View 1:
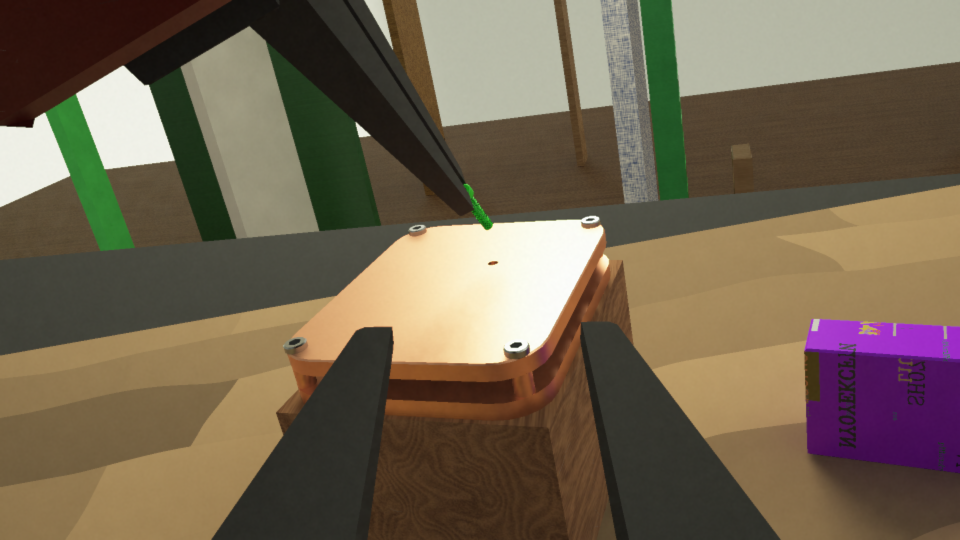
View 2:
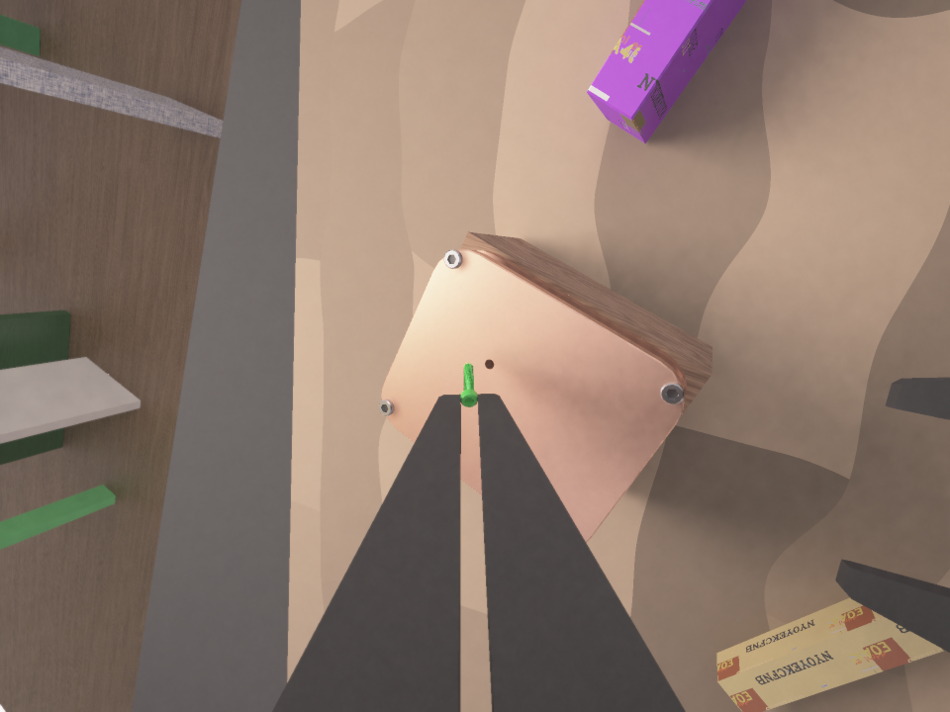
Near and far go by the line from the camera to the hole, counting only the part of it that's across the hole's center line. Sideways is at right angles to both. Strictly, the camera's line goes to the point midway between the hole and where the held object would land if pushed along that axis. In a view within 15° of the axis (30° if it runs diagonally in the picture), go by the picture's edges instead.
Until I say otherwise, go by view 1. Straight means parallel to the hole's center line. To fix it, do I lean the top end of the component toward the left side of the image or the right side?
Right side
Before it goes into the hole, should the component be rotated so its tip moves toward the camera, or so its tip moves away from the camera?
It should be rotated so its tip moves toward the camera.
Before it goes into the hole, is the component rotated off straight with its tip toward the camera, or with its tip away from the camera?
It's rotated with its tip away from the camera.
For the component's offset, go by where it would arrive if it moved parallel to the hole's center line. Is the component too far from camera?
Yes
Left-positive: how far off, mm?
-0.8 mm
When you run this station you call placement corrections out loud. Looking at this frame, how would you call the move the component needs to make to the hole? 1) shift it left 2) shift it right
1
